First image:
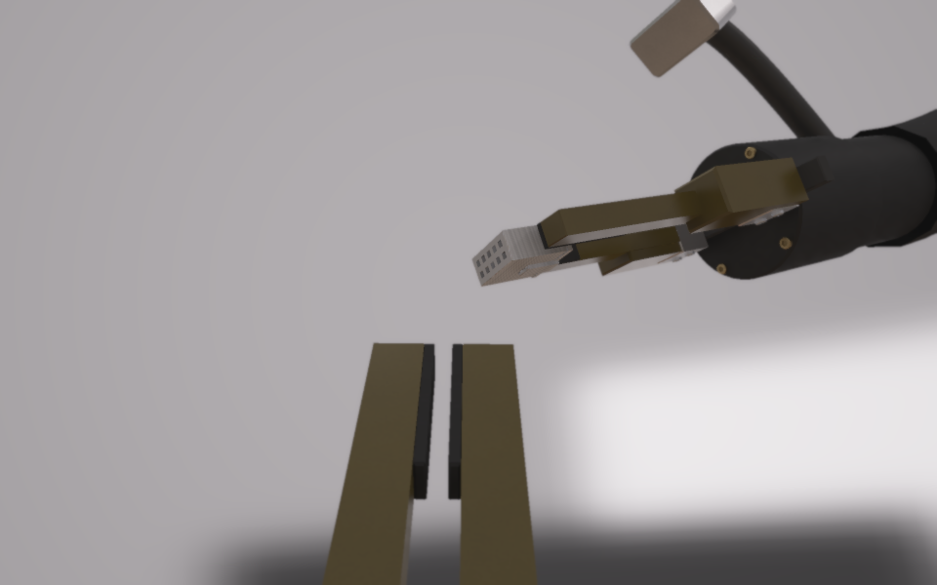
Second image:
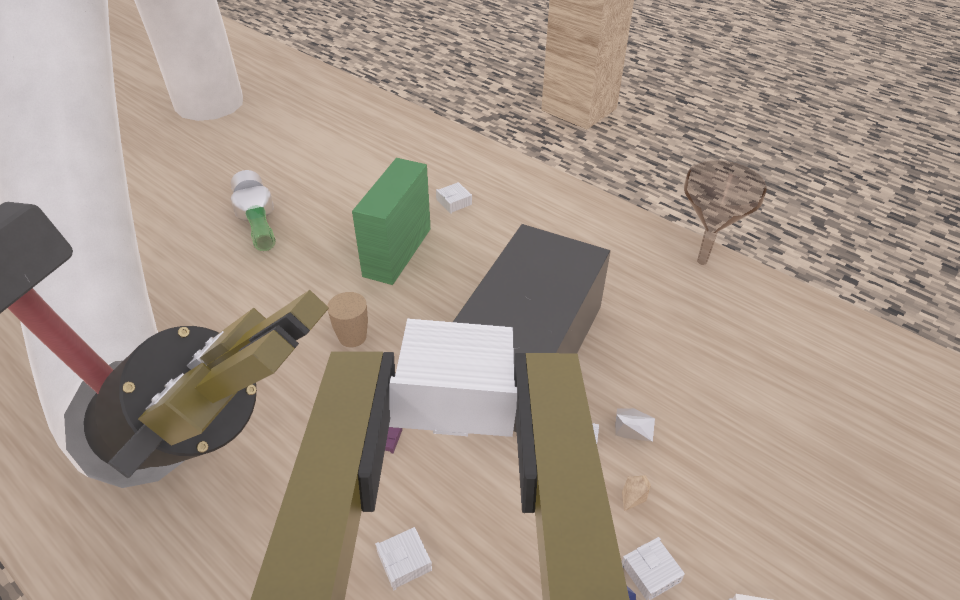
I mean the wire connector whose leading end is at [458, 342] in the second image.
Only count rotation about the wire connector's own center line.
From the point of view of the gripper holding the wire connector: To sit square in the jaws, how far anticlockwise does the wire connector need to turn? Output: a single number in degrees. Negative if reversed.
+4
